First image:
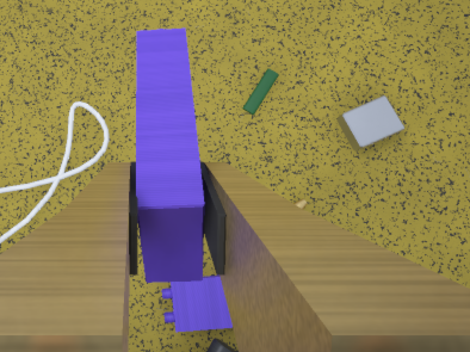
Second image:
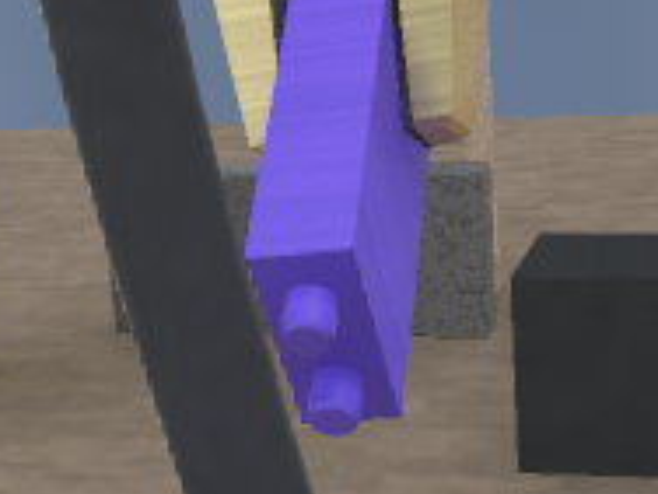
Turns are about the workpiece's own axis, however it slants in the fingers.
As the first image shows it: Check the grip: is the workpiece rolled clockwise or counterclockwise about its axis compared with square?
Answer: counterclockwise

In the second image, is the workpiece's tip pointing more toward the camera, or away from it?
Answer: toward
